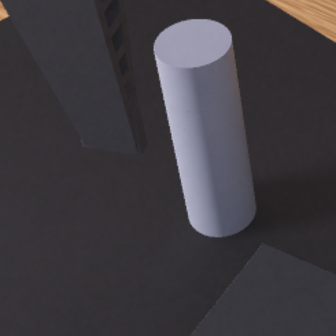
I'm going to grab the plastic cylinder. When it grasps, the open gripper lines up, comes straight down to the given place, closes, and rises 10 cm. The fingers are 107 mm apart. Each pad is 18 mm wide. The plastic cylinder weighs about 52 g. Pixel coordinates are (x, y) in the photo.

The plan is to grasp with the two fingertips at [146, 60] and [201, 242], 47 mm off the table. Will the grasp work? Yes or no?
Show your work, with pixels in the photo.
Way in: clear.
The fingers overlap it by 44 mm from their tips.
Width at the pads: 26 mm
Once gripped, the pads press on it about 10° from head-on.
Weight: about 52 g
Center of mass: [208, 132], 11 mm horizontally from the middle of where it's gripped
The pads can hold that.
Answer: Yes
